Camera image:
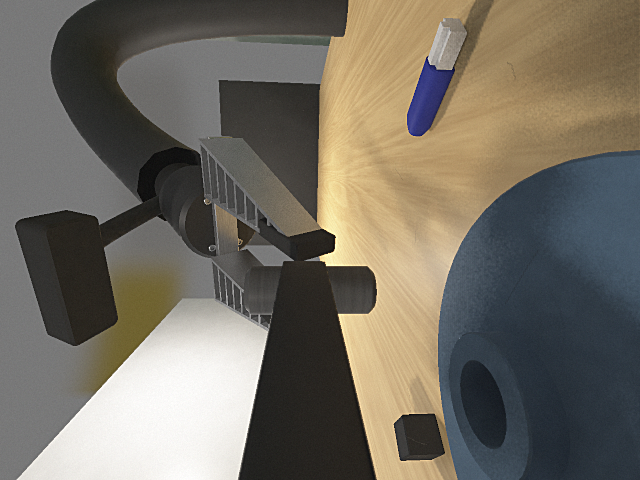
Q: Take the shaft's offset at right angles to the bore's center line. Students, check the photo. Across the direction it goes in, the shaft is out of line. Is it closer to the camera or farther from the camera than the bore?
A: Farther

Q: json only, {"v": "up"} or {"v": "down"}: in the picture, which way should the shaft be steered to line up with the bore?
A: {"v": "down"}

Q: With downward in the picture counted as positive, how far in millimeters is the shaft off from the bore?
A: -28.8 mm
